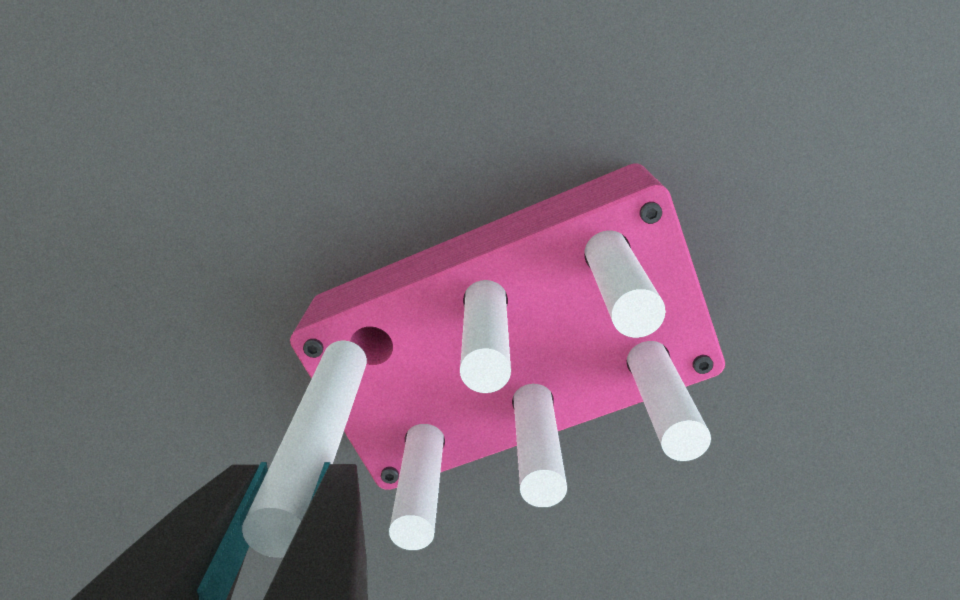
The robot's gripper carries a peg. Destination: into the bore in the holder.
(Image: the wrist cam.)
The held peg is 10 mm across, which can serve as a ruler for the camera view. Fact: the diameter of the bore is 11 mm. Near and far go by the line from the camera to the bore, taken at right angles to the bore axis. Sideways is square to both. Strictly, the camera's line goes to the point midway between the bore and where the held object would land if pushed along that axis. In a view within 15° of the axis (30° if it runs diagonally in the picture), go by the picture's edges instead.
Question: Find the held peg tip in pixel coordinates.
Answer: [344, 359]
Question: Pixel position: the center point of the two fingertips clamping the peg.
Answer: [298, 477]
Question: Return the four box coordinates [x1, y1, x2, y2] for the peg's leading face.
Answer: [323, 340, 366, 378]
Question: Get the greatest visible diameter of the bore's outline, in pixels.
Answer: 44 px
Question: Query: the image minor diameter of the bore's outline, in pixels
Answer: 38 px
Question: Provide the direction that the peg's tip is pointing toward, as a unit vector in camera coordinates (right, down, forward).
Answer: [0.02, -0.40, 0.92]
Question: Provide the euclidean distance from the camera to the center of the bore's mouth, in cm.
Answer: 16.9 cm
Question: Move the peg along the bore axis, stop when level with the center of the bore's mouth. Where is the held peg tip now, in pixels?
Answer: [355, 333]
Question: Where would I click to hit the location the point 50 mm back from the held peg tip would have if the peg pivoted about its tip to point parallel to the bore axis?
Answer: [284, 508]
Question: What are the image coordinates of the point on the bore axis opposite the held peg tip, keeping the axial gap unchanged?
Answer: [362, 373]
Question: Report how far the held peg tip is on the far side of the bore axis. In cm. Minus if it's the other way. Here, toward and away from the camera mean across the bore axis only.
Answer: -0.2
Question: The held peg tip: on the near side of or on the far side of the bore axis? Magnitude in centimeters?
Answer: Near side, 0.2 cm
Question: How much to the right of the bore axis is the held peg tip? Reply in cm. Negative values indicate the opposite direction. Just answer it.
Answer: -0.5
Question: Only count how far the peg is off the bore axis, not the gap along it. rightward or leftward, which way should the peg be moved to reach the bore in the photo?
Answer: rightward
